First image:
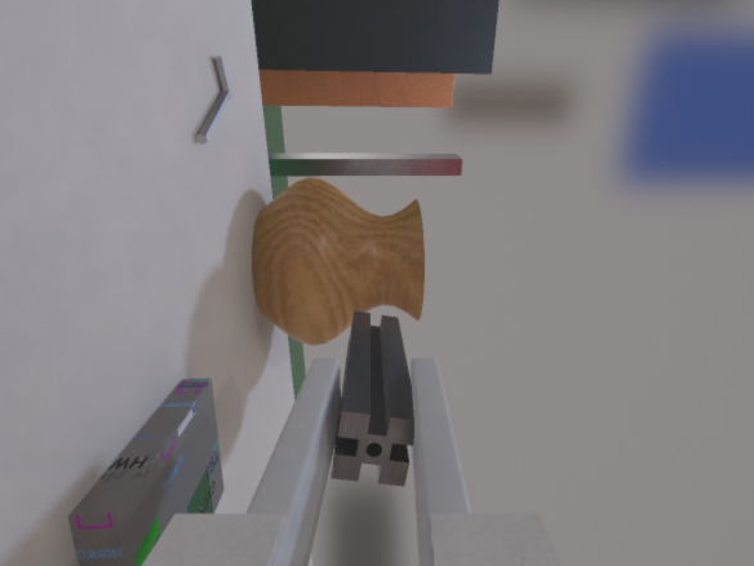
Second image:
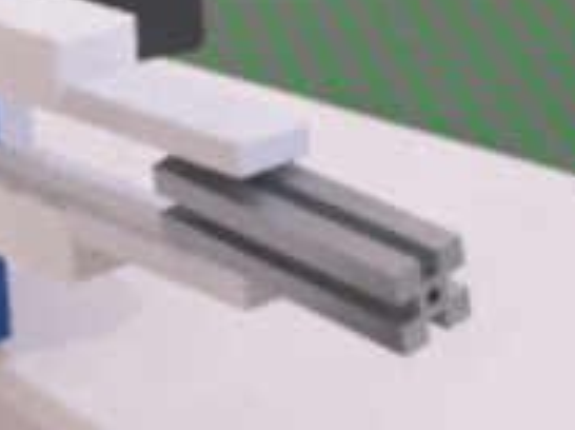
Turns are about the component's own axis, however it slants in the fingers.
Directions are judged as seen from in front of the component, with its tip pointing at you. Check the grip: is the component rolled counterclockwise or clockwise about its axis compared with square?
counterclockwise
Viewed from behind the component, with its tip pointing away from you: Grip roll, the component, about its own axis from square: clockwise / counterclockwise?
clockwise
